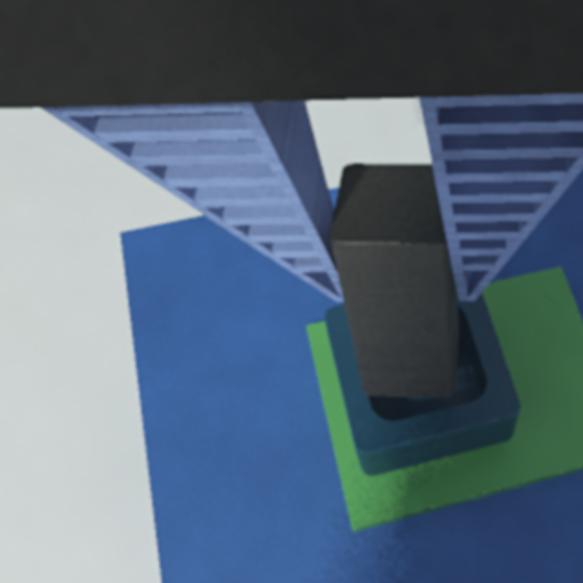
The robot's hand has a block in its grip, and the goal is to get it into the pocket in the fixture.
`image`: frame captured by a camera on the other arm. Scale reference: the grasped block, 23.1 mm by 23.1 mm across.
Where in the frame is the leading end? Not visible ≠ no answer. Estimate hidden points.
[411, 358]
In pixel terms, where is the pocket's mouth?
[419, 359]
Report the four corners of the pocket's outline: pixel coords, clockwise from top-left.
[349, 322], [460, 297], [492, 396], [376, 426]
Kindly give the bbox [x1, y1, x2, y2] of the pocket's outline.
[349, 297, 492, 426]
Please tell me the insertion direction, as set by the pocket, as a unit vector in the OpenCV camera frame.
[-0.03, 0.44, 0.90]
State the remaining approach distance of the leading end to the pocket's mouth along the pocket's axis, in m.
0.0064 m
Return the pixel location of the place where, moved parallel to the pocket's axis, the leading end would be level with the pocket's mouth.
[412, 369]
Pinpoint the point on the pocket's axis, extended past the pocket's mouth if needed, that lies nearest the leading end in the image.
[419, 348]
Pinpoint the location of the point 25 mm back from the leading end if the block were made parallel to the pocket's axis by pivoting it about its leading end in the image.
[408, 310]
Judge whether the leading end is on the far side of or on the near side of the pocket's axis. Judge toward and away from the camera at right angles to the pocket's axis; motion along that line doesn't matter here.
Near side
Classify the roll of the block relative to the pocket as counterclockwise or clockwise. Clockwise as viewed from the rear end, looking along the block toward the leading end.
Clockwise
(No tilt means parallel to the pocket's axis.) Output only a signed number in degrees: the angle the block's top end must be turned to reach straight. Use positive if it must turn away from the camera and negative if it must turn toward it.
-10
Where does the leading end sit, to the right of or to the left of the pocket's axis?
Left
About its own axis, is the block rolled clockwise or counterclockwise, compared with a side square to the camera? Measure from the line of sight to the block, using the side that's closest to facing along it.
Clockwise
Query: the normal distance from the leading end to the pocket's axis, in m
0.0036
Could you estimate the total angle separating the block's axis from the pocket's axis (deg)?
10
